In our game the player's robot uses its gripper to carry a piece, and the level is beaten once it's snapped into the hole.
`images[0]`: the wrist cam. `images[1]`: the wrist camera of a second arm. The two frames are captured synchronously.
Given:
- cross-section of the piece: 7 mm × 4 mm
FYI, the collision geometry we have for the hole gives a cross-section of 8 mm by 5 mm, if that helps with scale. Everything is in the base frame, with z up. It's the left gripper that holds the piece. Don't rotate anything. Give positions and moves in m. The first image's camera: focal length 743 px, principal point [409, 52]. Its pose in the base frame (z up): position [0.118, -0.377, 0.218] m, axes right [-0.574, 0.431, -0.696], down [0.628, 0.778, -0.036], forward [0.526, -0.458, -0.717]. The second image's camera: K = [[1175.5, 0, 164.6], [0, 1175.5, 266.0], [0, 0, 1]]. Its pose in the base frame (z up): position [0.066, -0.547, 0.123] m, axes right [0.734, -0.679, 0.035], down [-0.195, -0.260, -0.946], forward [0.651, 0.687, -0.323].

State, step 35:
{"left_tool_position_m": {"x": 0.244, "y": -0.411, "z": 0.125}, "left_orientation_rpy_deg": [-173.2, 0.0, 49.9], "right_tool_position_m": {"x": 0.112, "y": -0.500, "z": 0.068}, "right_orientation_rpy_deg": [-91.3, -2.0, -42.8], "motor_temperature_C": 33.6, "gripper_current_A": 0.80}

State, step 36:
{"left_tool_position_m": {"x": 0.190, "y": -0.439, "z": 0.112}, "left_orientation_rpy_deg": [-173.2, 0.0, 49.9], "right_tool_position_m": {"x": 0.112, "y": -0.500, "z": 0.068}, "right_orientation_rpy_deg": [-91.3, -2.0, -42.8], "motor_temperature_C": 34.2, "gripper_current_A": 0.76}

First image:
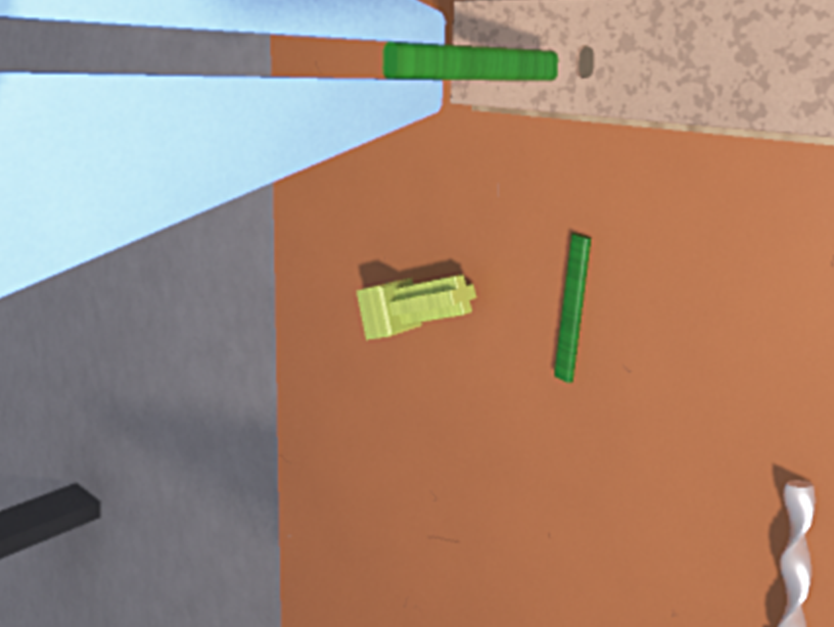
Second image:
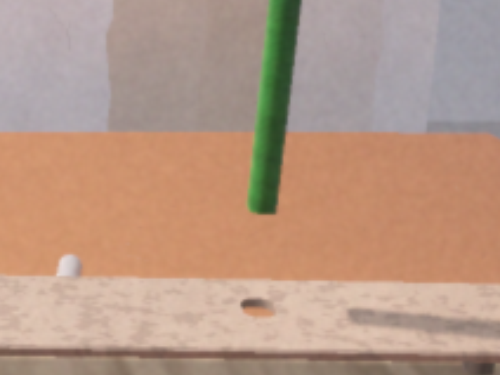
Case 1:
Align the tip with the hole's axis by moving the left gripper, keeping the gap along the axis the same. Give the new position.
{"x": 0.189, "y": -0.440, "z": 0.112}
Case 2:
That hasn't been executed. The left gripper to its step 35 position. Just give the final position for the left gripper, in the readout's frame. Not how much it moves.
{"x": 0.244, "y": -0.411, "z": 0.125}
